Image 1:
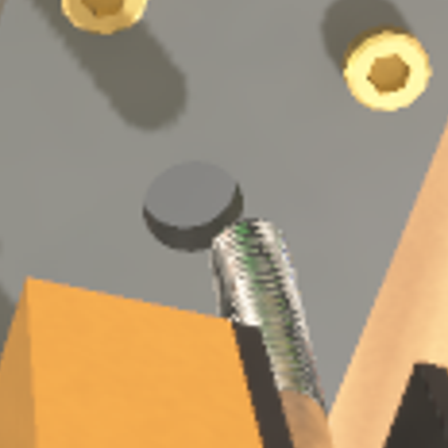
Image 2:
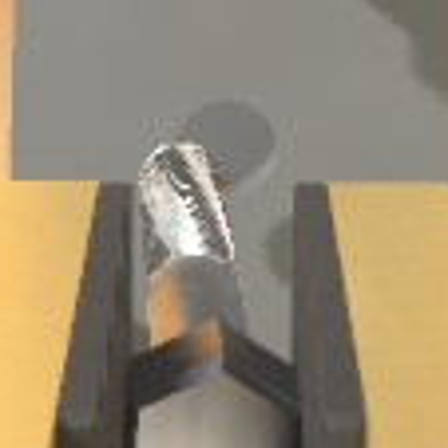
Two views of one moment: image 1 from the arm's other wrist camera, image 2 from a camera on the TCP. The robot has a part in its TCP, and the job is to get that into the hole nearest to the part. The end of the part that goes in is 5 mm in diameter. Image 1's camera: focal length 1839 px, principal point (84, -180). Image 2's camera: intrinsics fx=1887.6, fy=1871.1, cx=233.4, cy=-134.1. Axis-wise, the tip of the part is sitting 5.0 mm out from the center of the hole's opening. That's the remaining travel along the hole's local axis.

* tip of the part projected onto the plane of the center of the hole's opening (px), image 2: (180, 152)
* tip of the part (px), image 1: (249, 251)
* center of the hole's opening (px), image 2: (226, 149)
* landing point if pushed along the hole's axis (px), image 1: (238, 213)
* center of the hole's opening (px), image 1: (193, 207)
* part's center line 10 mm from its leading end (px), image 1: (265, 338)
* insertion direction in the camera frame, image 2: [-0.01, -0.17, 0.98]
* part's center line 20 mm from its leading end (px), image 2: (195, 305)
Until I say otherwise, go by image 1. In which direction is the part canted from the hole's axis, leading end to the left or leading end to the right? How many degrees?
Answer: 3 degrees right
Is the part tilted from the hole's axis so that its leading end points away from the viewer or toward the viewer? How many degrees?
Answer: 2 degrees away
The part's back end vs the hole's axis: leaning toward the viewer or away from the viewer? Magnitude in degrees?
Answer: 2 degrees toward
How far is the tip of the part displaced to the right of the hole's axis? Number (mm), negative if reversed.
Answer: 2.7
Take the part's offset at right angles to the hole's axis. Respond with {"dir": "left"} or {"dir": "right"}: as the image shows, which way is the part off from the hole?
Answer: {"dir": "right"}
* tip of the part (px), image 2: (179, 178)
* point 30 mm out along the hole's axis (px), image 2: (230, 344)
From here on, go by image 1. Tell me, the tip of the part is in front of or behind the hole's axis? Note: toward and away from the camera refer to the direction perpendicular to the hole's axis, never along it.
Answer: behind
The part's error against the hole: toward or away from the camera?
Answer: Away
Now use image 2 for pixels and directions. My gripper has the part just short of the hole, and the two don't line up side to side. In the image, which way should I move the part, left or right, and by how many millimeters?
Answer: Right, 3.0 mm
